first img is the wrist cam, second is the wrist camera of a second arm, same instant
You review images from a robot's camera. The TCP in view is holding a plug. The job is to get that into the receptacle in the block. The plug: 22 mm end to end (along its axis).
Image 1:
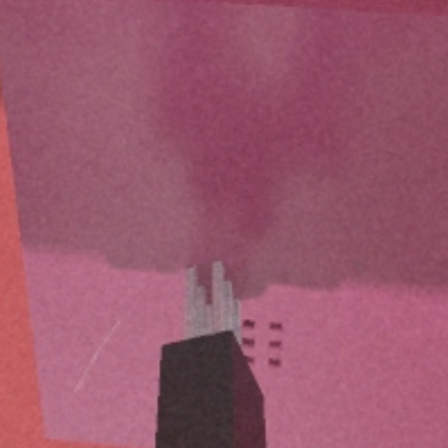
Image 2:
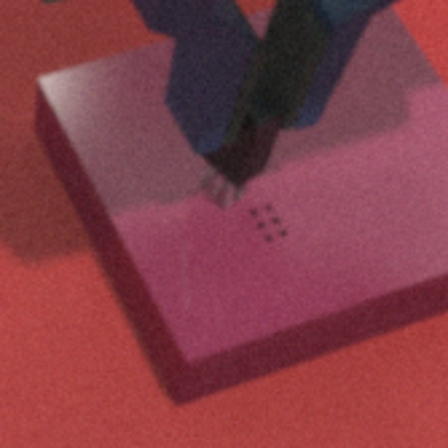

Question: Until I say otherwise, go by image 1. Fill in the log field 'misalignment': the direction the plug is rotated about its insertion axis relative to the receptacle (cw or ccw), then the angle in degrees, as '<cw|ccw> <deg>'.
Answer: ccw 19
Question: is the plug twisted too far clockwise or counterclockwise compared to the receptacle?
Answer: counterclockwise
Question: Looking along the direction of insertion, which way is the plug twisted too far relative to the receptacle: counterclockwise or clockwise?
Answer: counterclockwise
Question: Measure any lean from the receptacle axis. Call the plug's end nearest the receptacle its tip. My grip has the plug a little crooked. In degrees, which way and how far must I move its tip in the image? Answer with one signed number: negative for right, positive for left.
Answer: -5°
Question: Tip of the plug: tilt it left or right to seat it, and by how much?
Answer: Right by 5°
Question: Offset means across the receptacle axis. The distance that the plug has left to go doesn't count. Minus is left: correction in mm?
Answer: 4.8 mm
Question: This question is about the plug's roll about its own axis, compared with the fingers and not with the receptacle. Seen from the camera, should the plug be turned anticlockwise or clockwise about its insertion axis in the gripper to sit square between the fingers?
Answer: Clockwise
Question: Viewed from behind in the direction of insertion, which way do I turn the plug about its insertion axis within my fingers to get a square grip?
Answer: Clockwise
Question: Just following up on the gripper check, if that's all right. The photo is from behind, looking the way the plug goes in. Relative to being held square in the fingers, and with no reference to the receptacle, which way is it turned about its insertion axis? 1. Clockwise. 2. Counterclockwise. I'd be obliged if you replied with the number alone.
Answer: 2
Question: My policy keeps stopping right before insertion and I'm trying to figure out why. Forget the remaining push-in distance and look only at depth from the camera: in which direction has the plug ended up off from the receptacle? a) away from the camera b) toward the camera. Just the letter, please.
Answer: b
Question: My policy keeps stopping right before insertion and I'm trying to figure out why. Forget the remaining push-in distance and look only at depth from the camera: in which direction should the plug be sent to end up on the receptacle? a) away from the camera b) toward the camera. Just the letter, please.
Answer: a
